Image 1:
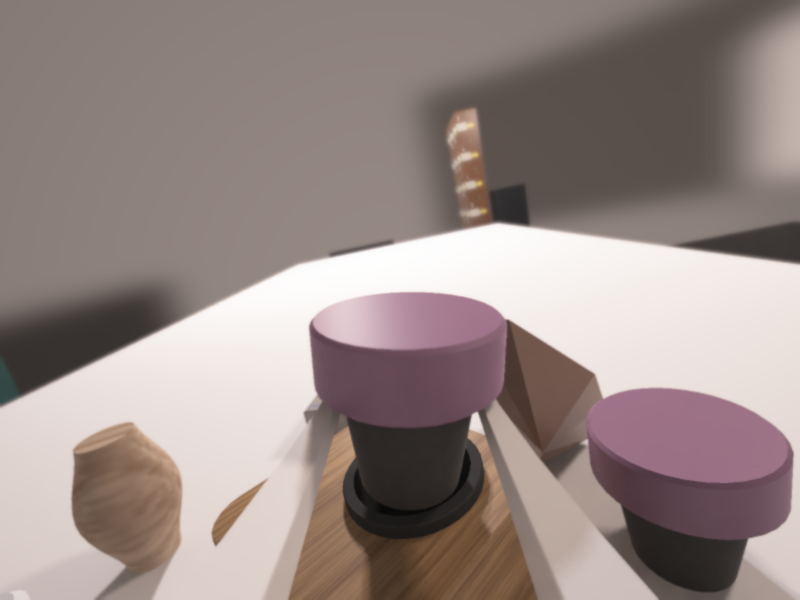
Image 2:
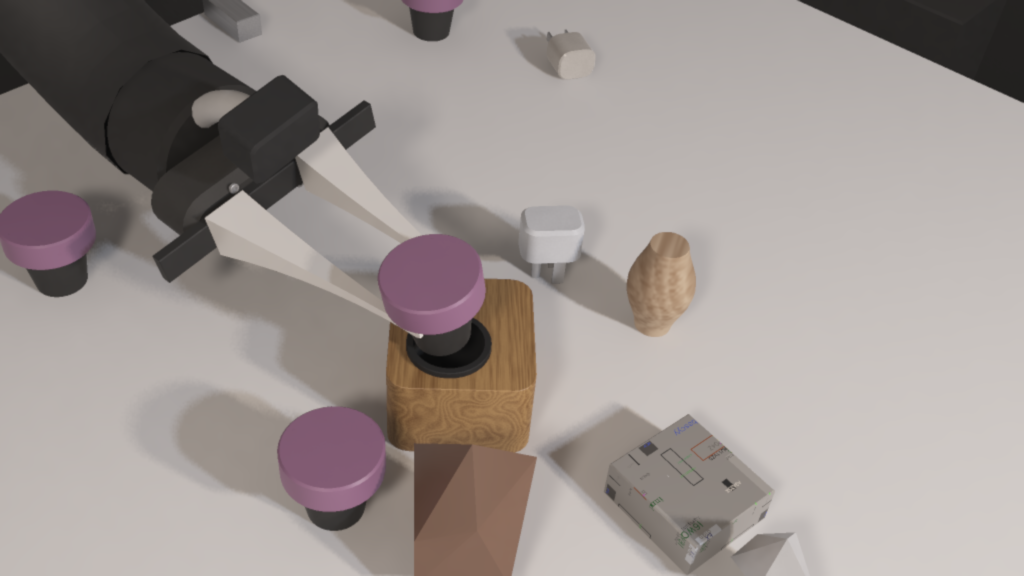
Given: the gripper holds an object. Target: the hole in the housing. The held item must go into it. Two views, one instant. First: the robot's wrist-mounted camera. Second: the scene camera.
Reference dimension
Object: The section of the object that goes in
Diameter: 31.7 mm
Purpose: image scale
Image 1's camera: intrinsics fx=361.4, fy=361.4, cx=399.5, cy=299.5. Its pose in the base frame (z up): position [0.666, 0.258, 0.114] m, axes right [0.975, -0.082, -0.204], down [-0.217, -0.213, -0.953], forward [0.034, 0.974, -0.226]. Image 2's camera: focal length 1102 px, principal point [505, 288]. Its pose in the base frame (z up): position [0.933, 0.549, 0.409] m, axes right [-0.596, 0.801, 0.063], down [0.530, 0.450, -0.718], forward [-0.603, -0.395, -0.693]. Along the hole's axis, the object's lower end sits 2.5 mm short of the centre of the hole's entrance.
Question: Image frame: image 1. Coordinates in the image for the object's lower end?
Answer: [409, 469]

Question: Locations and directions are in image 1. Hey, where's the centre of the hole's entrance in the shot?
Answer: [411, 467]

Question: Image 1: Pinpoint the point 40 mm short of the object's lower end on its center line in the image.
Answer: [407, 324]

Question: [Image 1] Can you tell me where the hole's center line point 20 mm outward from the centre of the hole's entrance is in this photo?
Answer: [396, 402]

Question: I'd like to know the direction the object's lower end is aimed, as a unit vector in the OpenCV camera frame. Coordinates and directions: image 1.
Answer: [0.02, 0.97, 0.26]

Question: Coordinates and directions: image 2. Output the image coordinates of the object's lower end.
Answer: [442, 332]

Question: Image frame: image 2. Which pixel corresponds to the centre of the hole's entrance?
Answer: [449, 341]

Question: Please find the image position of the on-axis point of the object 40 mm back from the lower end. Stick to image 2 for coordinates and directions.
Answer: [430, 275]

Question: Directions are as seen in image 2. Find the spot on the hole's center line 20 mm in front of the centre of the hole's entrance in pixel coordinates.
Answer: [450, 310]

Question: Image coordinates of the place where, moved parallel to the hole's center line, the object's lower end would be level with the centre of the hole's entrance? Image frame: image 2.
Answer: [442, 336]

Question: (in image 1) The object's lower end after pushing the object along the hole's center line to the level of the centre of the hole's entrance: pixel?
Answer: [411, 477]

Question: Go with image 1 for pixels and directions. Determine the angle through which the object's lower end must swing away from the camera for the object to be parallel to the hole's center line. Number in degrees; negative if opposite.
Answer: -3

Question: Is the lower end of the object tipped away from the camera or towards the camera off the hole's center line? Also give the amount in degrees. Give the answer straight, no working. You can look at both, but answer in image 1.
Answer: away, 3°

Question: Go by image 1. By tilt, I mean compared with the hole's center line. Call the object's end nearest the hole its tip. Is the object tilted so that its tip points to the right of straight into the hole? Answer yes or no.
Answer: no

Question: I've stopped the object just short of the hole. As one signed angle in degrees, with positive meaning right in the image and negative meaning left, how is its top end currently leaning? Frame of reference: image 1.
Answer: 10°

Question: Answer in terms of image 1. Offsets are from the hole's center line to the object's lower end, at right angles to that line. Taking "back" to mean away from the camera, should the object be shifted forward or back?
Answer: back

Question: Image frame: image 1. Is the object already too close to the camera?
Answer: Yes

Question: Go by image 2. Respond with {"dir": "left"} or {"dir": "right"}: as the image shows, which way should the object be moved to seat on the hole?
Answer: {"dir": "right"}
